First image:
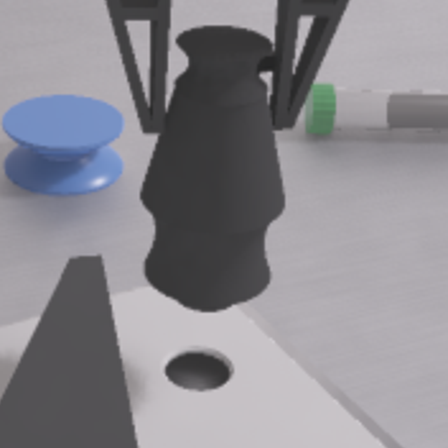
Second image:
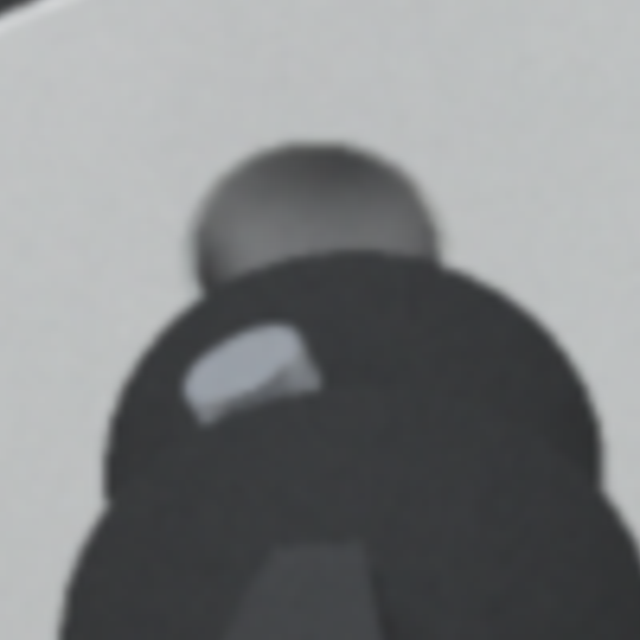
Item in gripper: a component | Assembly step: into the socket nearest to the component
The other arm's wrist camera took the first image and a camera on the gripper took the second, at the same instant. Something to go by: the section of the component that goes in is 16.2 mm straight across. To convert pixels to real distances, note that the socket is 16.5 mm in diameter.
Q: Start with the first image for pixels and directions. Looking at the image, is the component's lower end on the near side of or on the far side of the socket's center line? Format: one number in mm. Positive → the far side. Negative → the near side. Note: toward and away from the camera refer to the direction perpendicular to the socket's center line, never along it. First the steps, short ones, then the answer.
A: The first image: leading end at (205, 293), socket at (197, 367)
The second image: leading end at (353, 428), socket at (317, 265)
Let g be the gap along the axis, d the offset away from the first image's camera, and s the offset to the right in the first image
s ≈ 0.5 mm
In the first image it looks 17.4 mm out along the axis: 0.79 g + 0.61 d = 17.4
In the second image it looks 2.1 mm across the axis (right is positive): -0.99 d + 0.16 s = 2.1
Solving: g = 23.6 mm, d = -2.0 mm
Answer: -2.0
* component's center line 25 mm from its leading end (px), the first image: (212, 199)
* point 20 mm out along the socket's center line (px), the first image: (202, 300)
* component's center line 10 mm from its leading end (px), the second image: (356, 510)
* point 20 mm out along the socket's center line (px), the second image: (319, 404)
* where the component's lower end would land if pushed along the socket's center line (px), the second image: (348, 262)
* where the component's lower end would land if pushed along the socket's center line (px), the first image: (199, 373)
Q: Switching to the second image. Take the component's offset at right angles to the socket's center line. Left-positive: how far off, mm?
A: -2.1 mm
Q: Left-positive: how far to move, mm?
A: 2.1 mm
